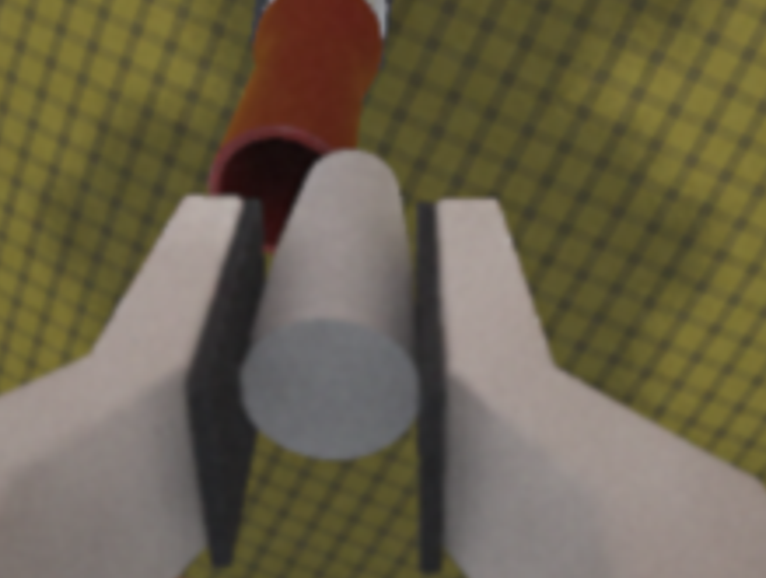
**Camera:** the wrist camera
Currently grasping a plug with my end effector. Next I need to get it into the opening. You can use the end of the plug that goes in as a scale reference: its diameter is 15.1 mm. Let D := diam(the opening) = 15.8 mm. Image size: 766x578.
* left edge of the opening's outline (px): (218, 181)
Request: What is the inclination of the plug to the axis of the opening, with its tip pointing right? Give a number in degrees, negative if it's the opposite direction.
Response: 0
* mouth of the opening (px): (278, 193)
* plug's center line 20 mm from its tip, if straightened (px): (342, 273)
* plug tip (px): (351, 192)
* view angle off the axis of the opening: 27°
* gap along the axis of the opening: 1.3 mm
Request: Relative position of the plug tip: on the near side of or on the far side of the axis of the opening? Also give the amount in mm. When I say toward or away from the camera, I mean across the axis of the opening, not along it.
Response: 2.8 mm to the near side
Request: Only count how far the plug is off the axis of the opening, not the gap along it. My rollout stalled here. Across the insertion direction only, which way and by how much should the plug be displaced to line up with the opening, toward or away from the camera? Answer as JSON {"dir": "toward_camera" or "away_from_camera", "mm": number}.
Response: {"dir": "away_from_camera", "mm": 2.8}
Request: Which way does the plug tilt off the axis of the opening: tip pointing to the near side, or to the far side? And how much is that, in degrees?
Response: 0°
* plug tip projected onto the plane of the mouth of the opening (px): (352, 188)
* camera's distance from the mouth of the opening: 12.9 cm
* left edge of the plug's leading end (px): (306, 183)
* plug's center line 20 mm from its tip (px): (342, 273)
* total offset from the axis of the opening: 9.4 mm
